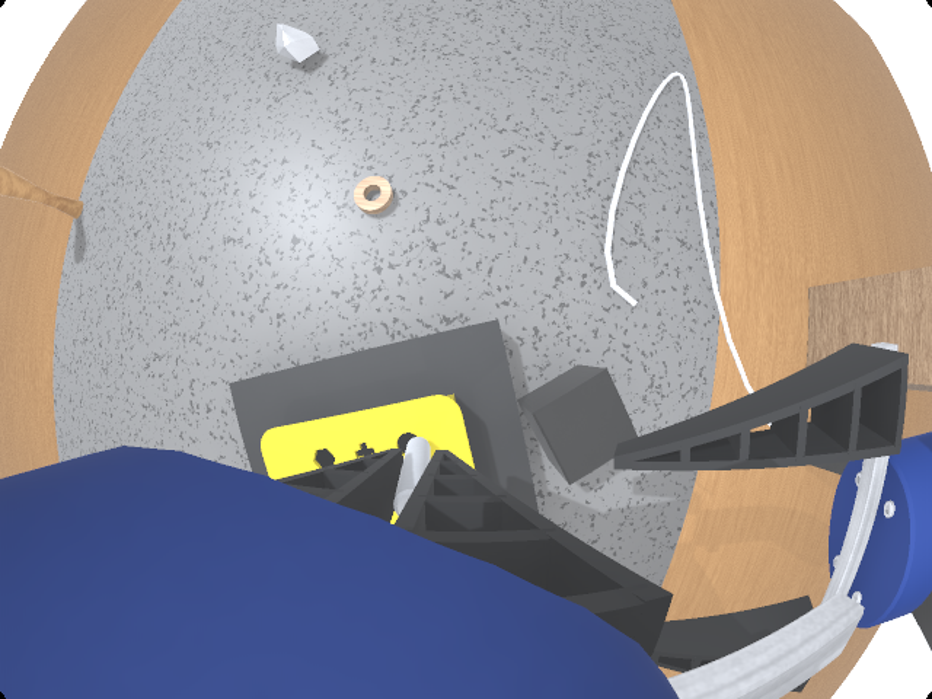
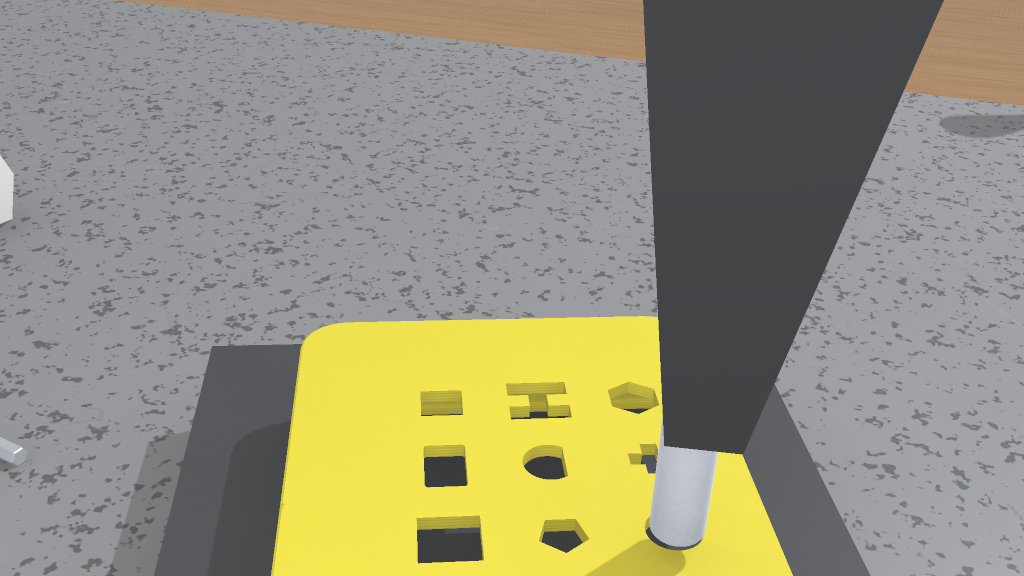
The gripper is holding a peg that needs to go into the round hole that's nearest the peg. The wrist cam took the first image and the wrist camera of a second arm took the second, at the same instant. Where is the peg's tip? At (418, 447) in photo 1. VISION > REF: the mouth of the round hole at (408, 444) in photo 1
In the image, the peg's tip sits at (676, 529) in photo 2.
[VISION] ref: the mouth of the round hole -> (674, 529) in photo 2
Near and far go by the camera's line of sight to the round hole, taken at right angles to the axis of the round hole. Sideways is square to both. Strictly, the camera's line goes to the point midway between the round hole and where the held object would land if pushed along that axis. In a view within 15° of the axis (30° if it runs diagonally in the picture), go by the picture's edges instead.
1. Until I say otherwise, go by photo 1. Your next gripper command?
Swing the peg's rear end 4.1° left, pivoting on its tip. Shift the peg 3.8 mm left and 1.8 mm away from the camera. Then slide it straight in.
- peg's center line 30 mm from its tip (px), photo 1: (415, 474)
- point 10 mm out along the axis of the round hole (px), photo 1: (405, 451)
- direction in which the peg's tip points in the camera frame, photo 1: [-0.10, -0.01, 1.00]
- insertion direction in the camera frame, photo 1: [-0.02, 0.00, 1.00]
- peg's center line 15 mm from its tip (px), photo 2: (686, 459)
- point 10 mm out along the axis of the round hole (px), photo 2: (680, 482)
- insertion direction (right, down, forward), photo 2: [-0.03, 0.86, 0.51]
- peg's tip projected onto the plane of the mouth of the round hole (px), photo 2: (674, 547)
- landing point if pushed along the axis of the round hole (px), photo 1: (419, 444)
